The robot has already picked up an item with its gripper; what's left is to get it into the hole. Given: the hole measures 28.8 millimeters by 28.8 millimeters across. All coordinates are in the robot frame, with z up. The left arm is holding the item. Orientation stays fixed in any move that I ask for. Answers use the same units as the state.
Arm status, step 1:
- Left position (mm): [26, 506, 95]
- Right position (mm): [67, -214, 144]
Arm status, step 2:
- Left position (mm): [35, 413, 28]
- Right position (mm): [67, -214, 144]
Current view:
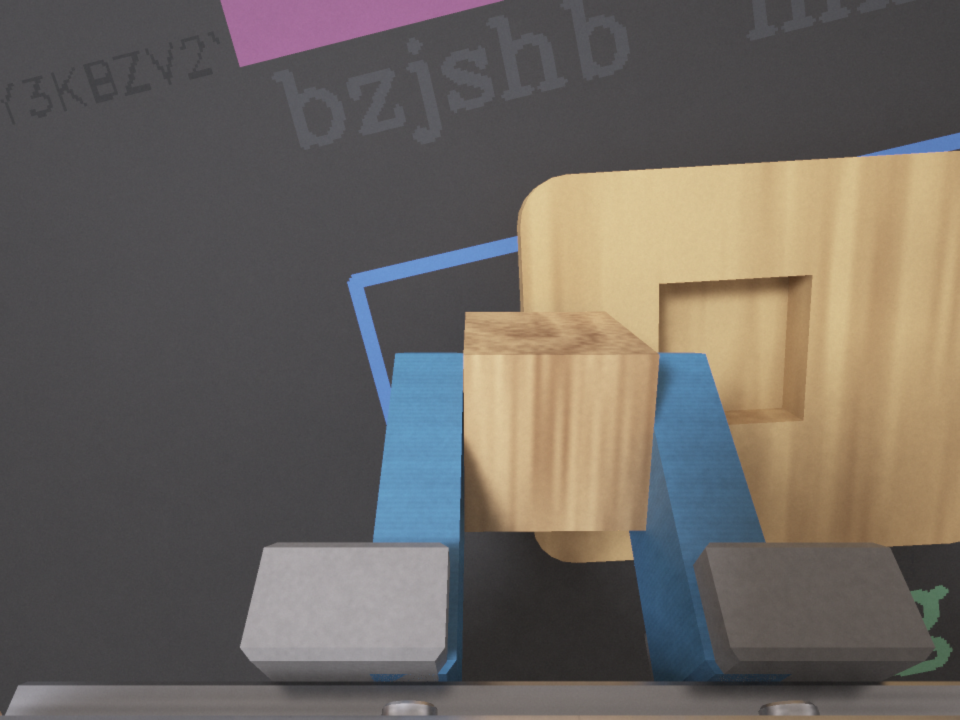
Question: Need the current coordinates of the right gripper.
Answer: [67, -214, 144]
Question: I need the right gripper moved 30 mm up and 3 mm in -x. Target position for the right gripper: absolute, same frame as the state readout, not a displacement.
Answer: [64, -214, 174]
